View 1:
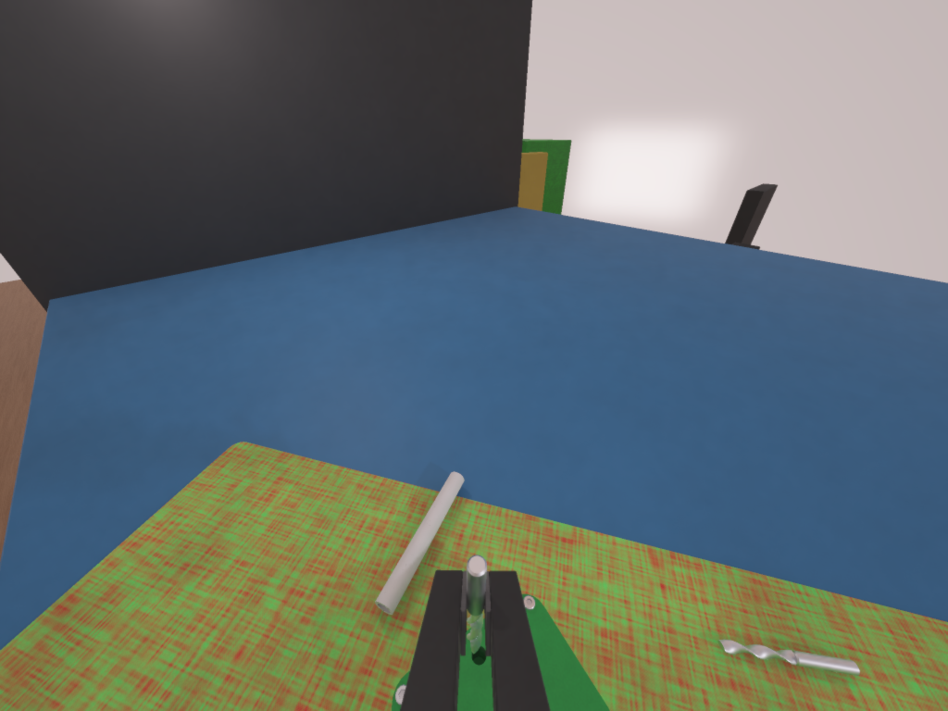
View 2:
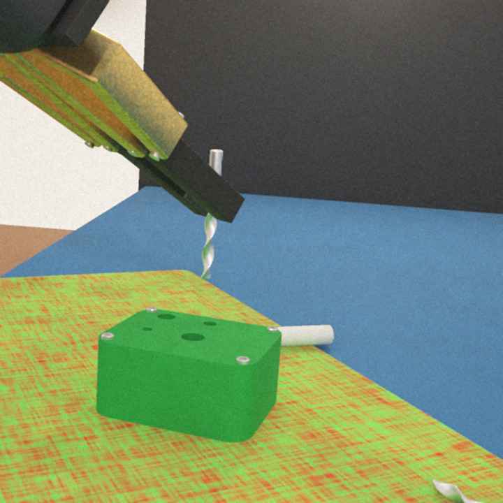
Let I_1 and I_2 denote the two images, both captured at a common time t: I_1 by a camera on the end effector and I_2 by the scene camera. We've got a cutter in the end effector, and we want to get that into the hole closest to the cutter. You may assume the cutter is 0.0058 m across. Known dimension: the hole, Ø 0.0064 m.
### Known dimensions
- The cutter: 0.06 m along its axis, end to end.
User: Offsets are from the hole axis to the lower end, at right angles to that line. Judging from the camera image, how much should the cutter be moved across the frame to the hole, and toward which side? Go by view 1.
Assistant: 2.1 mm toward the right

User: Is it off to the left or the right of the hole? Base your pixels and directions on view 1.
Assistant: left

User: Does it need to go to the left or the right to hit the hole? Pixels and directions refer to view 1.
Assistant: right

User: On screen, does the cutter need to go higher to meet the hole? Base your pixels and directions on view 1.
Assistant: Yes

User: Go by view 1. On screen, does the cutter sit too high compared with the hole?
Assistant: No
